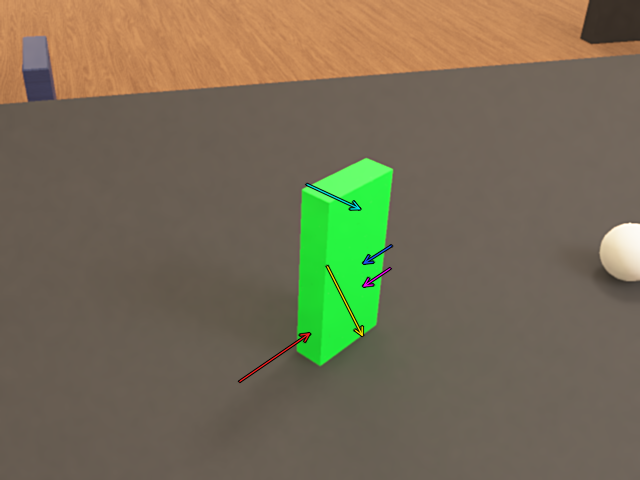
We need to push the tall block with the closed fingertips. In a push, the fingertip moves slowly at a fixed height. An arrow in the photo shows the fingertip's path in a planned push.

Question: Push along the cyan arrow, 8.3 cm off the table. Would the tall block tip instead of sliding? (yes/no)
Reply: yes
